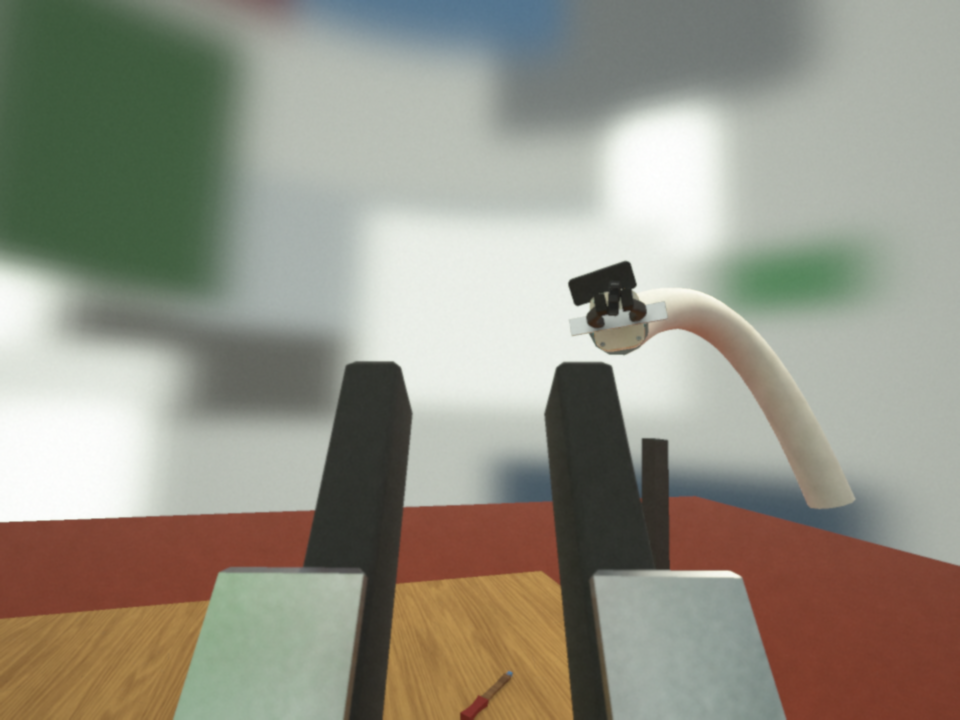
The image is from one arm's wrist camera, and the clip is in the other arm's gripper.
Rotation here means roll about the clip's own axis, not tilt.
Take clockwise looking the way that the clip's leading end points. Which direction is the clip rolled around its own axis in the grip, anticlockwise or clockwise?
anticlockwise
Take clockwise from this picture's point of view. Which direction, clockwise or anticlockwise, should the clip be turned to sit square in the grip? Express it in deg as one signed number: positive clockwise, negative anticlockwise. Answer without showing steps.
-13
